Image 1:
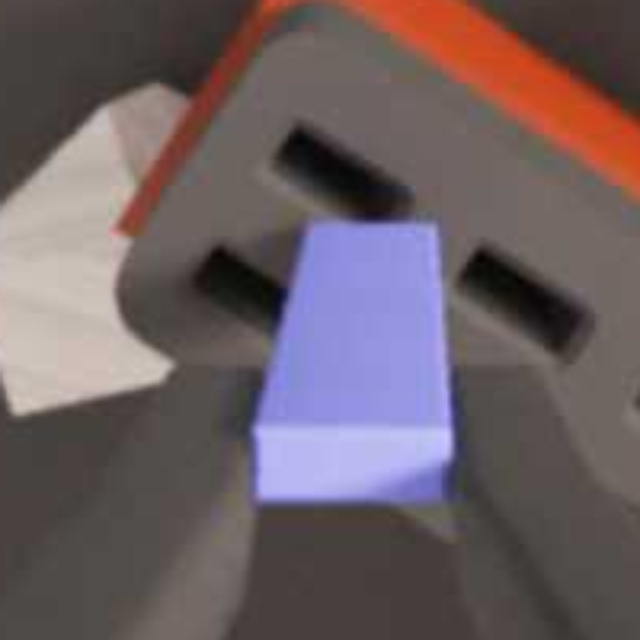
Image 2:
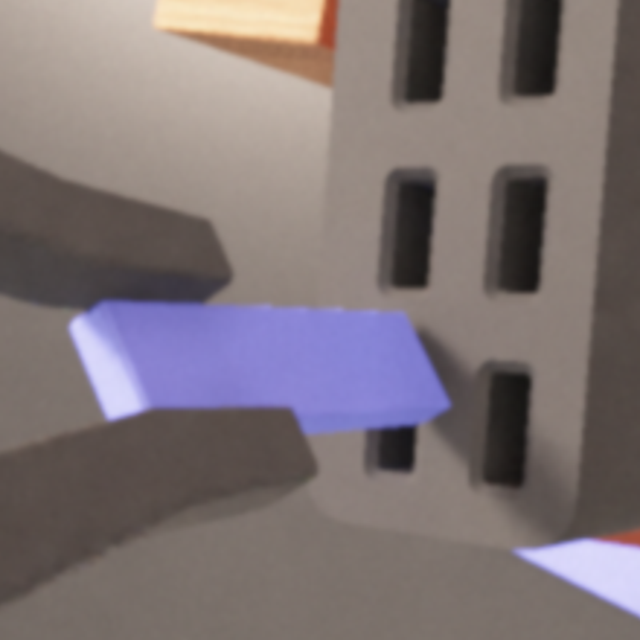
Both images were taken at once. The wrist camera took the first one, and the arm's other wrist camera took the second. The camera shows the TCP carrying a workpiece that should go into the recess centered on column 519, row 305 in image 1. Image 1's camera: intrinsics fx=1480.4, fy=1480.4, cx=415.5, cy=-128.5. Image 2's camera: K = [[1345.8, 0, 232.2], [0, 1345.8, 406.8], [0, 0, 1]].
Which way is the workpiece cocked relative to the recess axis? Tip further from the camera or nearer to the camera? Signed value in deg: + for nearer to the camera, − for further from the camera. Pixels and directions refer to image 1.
-1
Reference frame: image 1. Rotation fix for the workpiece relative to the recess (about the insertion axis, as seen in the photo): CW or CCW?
CW
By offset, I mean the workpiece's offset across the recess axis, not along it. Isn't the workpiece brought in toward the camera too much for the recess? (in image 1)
Yes
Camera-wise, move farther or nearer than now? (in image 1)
Farther
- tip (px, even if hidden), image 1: (371, 245)
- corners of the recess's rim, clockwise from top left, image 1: (479, 248), (588, 319), (559, 363), (449, 291)
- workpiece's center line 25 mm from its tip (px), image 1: (365, 307)
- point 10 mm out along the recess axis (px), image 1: (528, 332)
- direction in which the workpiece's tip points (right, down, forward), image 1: [-0.01, -0.01, 1.00]
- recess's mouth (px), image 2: (408, 233)
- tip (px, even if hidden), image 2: (413, 368)
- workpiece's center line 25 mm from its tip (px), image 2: (320, 370)
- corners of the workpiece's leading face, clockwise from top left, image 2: (381, 333), (404, 317), (447, 404), (423, 418)
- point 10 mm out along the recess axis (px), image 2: (373, 225)
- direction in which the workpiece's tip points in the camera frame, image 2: [0.60, -0.03, 0.80]
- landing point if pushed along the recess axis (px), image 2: (418, 368)
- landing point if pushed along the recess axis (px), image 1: (371, 242)
